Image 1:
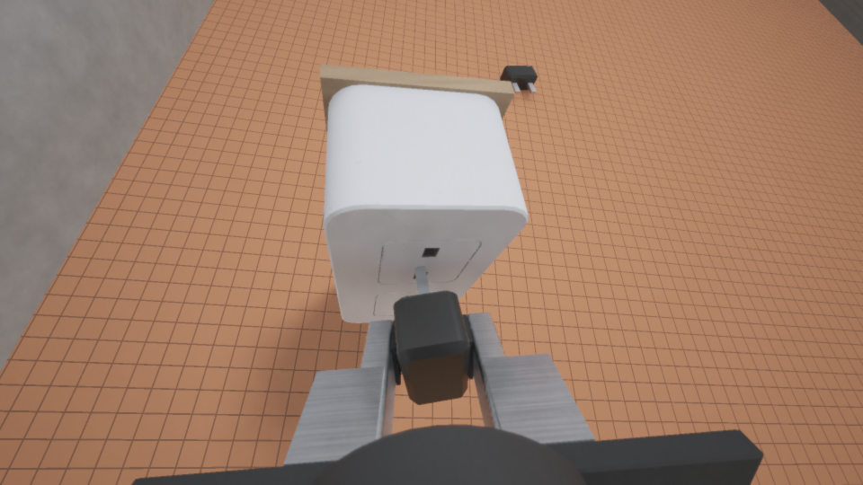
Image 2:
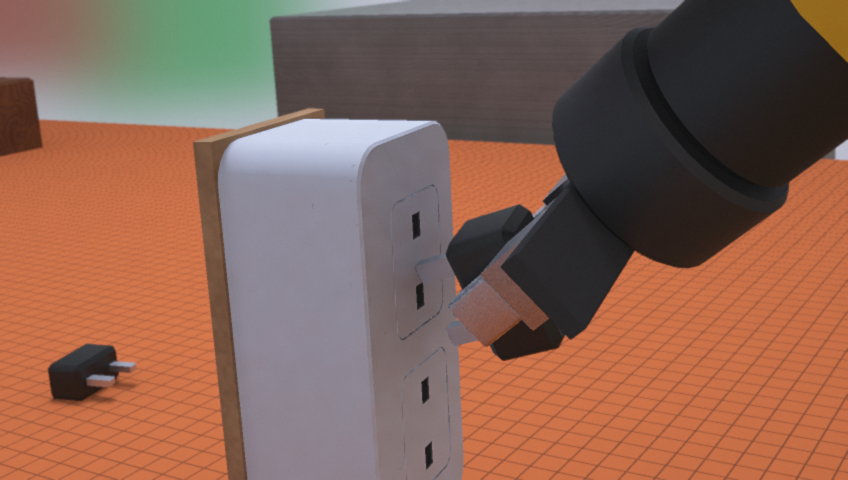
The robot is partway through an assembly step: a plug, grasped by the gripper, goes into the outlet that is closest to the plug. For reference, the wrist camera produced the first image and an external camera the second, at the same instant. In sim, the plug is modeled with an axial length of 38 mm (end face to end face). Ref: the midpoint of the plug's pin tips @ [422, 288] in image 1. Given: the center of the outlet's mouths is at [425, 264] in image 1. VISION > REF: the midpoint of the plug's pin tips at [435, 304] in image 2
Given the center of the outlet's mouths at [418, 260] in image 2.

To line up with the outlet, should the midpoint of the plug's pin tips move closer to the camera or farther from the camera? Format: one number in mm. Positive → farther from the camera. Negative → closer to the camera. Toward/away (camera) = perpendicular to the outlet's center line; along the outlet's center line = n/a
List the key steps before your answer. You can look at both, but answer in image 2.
Image 2: leading end at [435, 304], outlet at [418, 260]
Image 1: leading end at [422, 288], outlet at [425, 264]
Let g be the gap along the axis, d the offset away from image 2's camera, and s the offset downward in image 2
s ≈ 12.5 mm
In image 2 it looks 6.2 mm out along the axis: 0.91 g + 0.42 d - 0.01 s = 6.2
In image 1 it looks -2.1 mm across the axis (right is positive): 0.86 d - 0.51 s = -2.1
Solving: g = 4.7 mm, d = 5.0 mm
=> -5.0

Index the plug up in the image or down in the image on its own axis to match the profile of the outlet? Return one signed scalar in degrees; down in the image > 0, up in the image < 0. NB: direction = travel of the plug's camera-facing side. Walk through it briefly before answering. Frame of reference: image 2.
Across its leading end, its midline runs from [415, 263] to [455, 343]
Matched to the outlet, that would run from [419, 260] to [451, 347]
So it's rolled about 12° down in the image
=> -12

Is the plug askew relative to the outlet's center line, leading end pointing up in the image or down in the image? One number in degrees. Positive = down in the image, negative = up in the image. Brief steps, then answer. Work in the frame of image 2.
Leading end at [435, 304]
10 mm back along its center line: [463, 296]
If it were straight, that would be at [466, 306]
The difference has a component of 10.4 px up in the image
At about 3.36 px/mm, that's 10.4 / 3.36 = 3.1 mm
Its rear end leans asin(3.1 / 10) = 18° that way, so its leading end points down in the image
=> 18

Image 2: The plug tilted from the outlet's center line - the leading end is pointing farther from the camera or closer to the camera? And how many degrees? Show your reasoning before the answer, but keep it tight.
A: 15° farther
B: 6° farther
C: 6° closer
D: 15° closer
If it were straight, the plug would be seen about 66° from end-on
It's seen about 60° from end-on
Its rear end leans 66 - 60 = 6° closer to the camera, so its leading end points farther from the camera
=> B
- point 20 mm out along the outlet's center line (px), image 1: [430, 318]
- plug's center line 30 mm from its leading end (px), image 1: [434, 359]
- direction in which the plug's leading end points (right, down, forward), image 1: [-0.14, -0.69, 0.71]
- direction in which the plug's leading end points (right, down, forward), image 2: [-0.83, 0.26, 0.49]
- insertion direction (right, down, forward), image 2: [-0.91, -0.06, 0.42]
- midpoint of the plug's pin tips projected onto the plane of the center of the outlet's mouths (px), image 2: [421, 302]
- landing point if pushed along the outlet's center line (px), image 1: [421, 277]

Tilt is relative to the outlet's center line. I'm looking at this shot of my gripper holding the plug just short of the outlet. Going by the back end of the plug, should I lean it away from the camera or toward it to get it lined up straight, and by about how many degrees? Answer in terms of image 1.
Away from the camera, 19°

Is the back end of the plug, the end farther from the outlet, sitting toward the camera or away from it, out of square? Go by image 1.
Toward the camera
